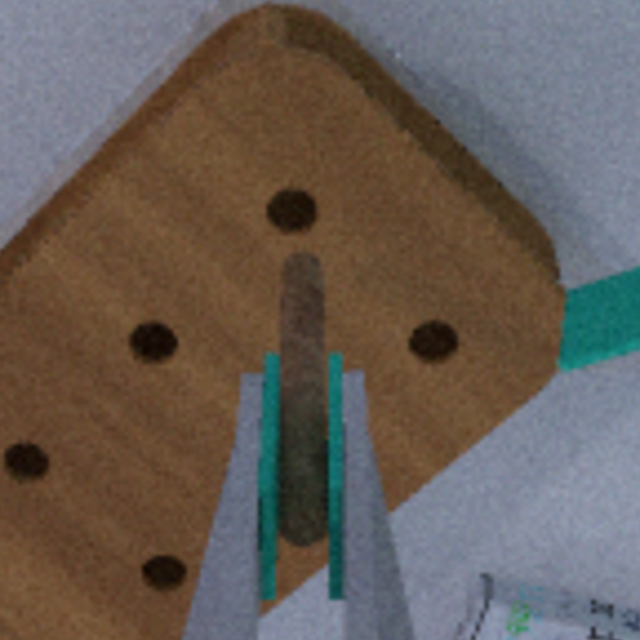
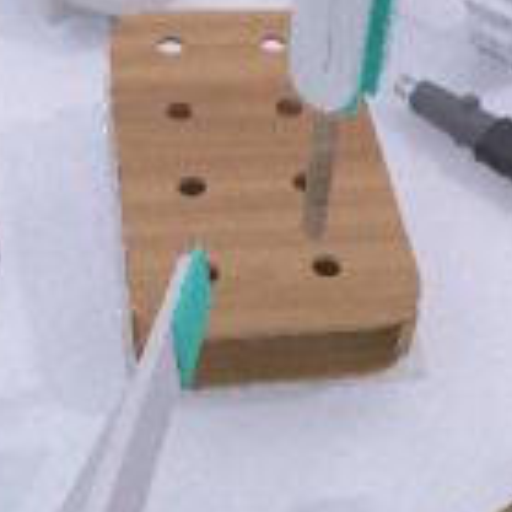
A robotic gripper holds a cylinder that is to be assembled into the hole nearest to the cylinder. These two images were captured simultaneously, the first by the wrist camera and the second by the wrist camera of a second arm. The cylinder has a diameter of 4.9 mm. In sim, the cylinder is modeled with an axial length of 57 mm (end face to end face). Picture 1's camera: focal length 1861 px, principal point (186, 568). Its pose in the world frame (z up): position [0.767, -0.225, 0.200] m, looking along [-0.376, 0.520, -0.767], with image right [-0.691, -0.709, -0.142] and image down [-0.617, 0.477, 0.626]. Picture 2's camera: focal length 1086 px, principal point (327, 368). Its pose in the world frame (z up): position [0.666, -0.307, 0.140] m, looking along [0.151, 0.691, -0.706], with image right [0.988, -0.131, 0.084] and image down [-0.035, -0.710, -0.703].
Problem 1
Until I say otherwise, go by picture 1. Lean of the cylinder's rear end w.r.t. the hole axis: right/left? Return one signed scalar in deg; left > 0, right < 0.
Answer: -0.8

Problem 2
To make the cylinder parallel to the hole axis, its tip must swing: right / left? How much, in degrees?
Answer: 0.8° right

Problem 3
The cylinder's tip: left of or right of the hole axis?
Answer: right

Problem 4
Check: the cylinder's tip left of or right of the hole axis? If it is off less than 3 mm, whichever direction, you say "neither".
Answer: neither

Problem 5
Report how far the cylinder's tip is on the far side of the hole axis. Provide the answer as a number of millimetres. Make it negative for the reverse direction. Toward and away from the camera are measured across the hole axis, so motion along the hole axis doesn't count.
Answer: 4

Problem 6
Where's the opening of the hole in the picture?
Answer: (292, 212)

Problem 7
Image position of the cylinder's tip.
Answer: (302, 269)

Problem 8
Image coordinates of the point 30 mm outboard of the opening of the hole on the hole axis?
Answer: (287, 324)

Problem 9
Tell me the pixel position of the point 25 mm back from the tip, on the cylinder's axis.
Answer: (302, 367)

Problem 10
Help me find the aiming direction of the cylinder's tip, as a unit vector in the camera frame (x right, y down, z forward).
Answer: [0.05, -0.56, 0.83]

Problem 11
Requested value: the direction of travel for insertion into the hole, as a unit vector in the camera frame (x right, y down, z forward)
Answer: [0.06, -0.56, 0.82]

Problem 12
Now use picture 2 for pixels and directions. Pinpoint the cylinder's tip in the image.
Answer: (312, 231)

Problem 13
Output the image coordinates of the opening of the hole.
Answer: (326, 265)

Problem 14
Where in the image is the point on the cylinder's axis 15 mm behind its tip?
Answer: (319, 175)

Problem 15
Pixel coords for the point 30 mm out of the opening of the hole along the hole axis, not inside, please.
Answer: (343, 152)

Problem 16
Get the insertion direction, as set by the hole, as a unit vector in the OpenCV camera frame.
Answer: [-0.10, 0.62, 0.78]

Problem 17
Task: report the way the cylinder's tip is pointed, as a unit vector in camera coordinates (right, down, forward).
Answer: [-0.10, 0.61, 0.79]

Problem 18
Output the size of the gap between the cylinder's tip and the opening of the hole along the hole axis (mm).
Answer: 8

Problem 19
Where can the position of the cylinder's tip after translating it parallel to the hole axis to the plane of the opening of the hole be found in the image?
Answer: (308, 260)

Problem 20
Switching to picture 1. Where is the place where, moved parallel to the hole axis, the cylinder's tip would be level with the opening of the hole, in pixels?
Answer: (303, 239)
